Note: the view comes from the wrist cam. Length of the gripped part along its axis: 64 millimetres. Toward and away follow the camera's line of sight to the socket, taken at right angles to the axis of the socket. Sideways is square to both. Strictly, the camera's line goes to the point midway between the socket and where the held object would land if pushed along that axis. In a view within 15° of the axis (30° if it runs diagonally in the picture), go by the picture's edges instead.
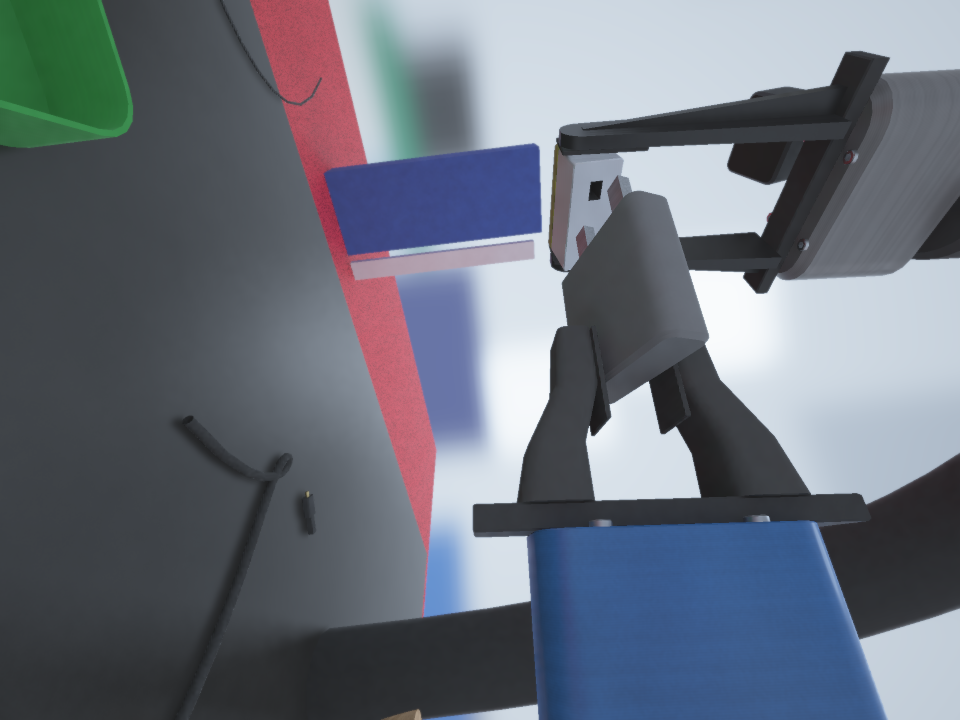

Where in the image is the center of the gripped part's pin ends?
[599, 208]
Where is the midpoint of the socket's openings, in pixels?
[591, 219]
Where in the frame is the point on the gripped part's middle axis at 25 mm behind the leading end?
[611, 265]
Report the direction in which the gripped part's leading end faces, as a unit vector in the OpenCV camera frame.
[-0.03, -0.90, 0.45]
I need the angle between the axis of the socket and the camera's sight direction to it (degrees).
34 degrees
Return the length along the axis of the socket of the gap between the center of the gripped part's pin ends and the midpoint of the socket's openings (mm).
12 mm
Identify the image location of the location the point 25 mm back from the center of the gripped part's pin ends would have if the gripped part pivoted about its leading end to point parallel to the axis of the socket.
[630, 243]
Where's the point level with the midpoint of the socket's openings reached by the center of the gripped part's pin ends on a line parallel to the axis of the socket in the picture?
[587, 195]
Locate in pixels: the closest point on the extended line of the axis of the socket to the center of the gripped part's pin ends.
[603, 233]
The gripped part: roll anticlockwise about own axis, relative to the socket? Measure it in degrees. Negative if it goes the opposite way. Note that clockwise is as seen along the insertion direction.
-17
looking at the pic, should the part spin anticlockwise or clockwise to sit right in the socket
anticlockwise
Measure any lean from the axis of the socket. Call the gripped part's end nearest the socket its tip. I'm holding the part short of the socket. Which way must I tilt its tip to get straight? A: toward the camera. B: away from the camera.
B
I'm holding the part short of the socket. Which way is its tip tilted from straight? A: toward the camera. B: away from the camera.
A
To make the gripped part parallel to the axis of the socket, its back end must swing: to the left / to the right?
right
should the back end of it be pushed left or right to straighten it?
right
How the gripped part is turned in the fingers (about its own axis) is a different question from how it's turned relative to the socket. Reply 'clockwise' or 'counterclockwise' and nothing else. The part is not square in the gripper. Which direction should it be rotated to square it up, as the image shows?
counterclockwise
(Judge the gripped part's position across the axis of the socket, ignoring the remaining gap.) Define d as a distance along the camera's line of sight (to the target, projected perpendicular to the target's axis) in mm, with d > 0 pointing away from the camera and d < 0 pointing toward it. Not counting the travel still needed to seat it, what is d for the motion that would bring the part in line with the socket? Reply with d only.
9
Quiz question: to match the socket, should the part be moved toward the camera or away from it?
Away from it
